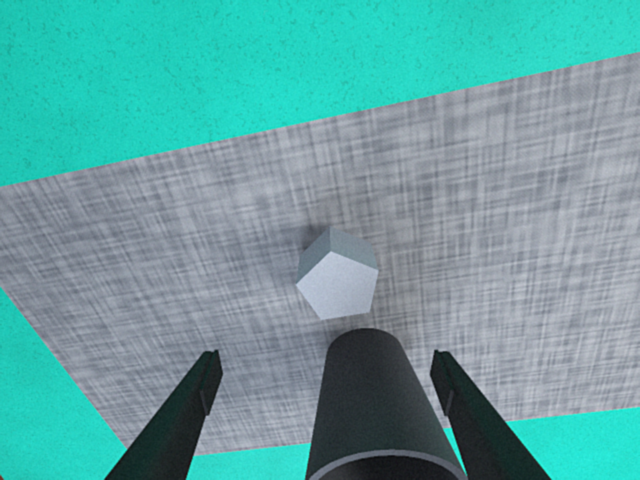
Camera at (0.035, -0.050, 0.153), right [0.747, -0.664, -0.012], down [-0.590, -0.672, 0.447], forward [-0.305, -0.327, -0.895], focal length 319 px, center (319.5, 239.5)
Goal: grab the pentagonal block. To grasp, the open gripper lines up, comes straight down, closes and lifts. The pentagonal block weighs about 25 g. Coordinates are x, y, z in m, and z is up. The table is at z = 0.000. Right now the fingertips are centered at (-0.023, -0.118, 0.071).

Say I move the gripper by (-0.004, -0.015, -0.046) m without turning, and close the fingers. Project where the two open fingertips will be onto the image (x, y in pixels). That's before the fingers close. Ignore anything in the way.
(264, 310) and (413, 310)

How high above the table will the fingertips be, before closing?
0.025 m

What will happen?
It's held firmly, and lifts cleanly.

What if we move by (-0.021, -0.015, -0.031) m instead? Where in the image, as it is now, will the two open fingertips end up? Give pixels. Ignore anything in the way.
(235, 349) and (392, 349)

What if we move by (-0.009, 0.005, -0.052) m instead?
(232, 283) and (379, 283)

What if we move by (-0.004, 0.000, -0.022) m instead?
(230, 325) and (407, 324)

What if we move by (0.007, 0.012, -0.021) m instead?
(226, 294) and (415, 294)
